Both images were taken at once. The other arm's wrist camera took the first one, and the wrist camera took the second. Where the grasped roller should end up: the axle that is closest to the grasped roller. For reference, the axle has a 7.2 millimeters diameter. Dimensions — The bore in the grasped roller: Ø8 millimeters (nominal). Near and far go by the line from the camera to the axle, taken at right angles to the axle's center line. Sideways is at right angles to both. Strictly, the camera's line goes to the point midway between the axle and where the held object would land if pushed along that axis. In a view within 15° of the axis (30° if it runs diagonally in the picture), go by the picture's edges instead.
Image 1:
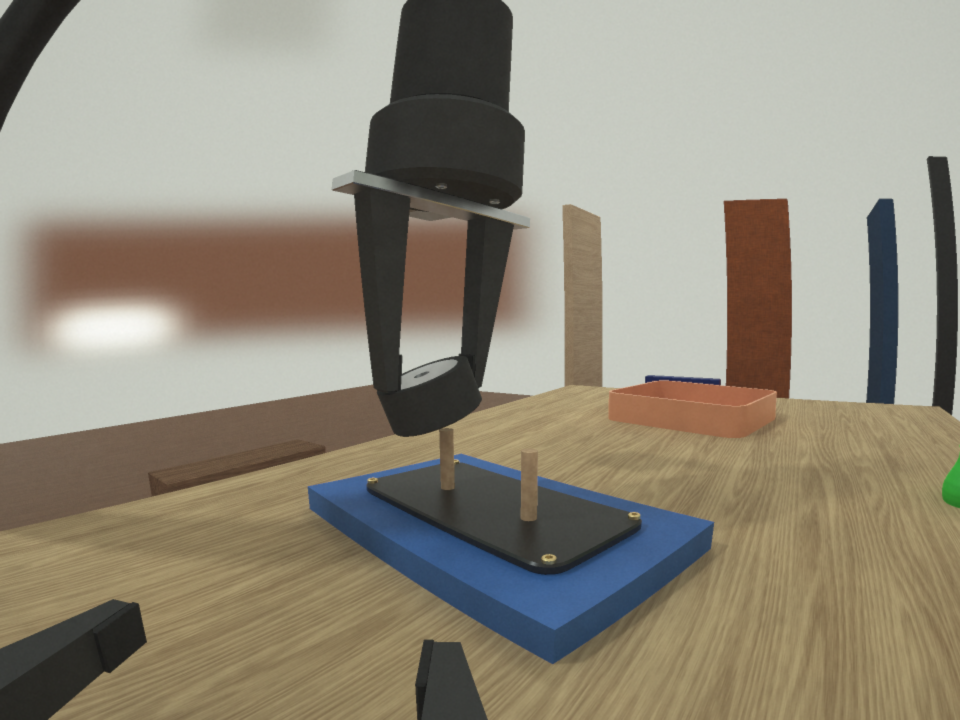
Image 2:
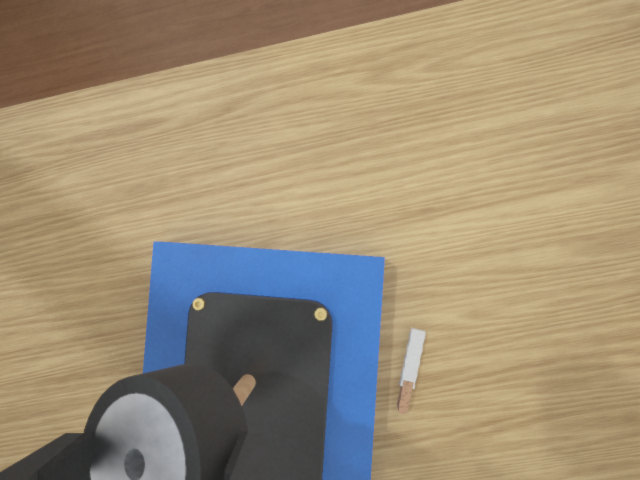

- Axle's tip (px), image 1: (446, 429)
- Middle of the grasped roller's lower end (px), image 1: (437, 415)
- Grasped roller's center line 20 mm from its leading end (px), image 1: (422, 377)
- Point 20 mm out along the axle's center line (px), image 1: (445, 390)
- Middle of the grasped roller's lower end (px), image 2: (192, 435)
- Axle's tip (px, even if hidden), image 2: (222, 416)
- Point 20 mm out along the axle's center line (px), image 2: (198, 449)
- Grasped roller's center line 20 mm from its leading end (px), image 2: (139, 461)
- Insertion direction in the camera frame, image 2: [0.07, 0.03, 1.00]
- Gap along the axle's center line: 8.7 mm
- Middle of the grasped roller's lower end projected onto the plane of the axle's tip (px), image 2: (203, 422)
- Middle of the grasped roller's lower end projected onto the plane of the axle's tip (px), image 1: (438, 432)
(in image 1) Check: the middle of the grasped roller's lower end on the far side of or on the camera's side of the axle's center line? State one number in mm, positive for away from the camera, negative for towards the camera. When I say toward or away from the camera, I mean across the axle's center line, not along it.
-6.5
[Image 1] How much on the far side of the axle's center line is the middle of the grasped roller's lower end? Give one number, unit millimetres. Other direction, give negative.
-6.5
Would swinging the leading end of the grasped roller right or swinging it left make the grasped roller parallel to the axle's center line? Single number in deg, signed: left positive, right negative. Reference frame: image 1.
19
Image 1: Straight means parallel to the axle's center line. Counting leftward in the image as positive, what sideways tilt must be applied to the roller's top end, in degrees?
-19°
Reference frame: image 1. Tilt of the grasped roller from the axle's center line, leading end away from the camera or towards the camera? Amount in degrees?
Away, 6°
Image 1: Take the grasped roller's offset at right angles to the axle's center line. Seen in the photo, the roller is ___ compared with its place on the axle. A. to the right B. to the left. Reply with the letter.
B
